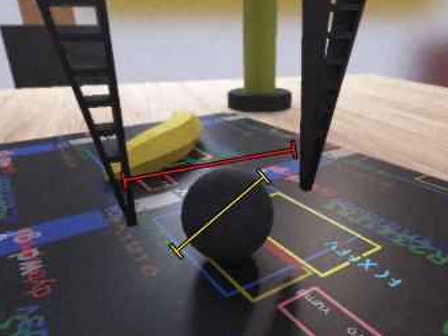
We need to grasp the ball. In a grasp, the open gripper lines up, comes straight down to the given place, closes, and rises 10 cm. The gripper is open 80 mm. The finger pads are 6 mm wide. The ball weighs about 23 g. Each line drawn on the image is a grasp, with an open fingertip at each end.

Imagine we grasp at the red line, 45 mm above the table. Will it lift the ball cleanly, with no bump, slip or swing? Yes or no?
No
